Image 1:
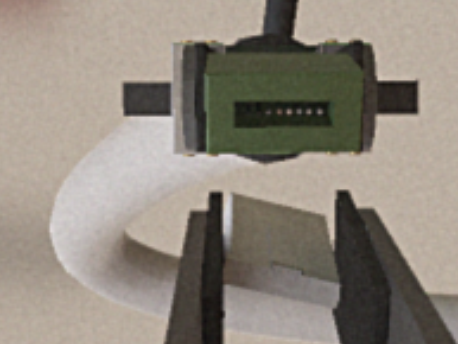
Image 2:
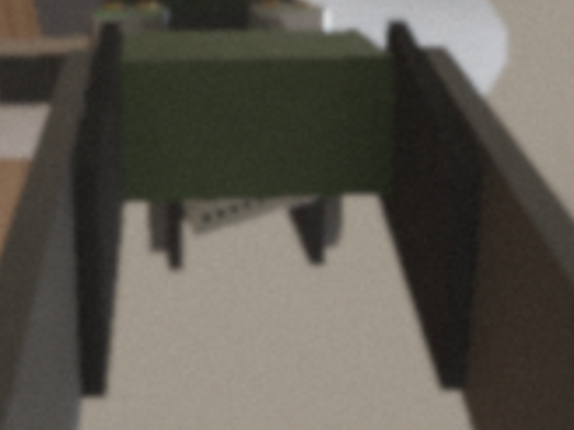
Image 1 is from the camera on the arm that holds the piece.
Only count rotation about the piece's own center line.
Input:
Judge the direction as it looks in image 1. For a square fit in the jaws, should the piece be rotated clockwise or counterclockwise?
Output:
Counterclockwise

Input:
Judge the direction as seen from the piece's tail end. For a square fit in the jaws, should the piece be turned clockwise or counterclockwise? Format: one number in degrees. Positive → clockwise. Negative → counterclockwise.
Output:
-16

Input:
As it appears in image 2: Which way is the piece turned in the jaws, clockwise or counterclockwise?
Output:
Counterclockwise

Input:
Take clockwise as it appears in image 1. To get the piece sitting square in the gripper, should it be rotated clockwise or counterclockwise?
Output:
Counterclockwise
